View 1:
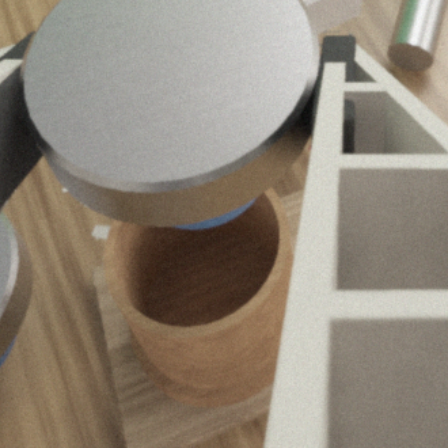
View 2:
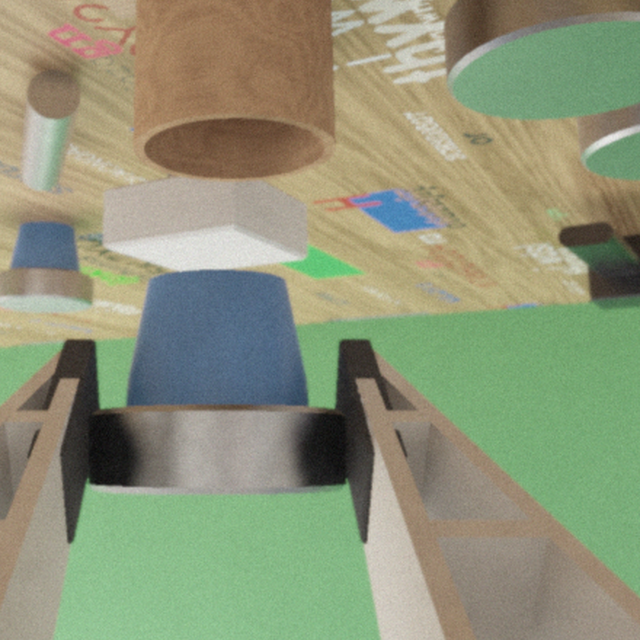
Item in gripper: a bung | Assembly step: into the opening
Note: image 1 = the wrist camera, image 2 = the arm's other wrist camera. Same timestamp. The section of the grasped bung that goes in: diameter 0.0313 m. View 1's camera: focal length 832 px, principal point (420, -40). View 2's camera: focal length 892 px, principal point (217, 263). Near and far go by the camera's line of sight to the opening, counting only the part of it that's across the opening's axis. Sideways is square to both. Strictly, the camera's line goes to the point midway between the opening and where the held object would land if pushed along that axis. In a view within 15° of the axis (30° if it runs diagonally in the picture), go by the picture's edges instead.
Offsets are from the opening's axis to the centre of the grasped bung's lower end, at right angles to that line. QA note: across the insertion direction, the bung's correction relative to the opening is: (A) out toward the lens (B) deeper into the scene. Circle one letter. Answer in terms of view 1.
A
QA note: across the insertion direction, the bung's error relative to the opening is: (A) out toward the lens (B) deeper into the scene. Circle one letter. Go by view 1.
B
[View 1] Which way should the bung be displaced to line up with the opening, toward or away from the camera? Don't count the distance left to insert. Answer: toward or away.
toward
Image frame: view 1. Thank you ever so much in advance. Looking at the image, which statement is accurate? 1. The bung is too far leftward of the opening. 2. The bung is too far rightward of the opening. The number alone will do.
2
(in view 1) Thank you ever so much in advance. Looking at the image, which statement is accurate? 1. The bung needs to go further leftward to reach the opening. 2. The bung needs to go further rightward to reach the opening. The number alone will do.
1
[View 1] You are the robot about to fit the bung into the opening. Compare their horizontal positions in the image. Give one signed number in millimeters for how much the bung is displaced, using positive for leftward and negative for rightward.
-4.9 mm
